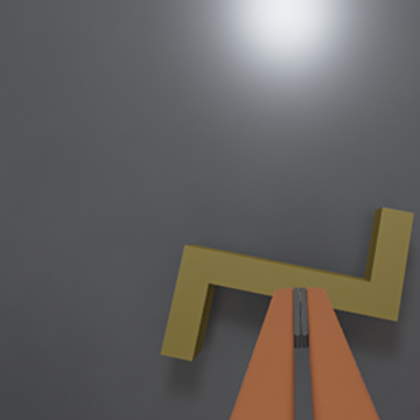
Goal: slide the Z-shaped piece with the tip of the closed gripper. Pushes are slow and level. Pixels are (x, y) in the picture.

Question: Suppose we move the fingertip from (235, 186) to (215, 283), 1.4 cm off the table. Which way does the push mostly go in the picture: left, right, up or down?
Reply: down

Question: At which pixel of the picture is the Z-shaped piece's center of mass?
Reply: (289, 280)

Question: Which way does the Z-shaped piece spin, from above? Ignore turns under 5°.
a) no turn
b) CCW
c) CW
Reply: b
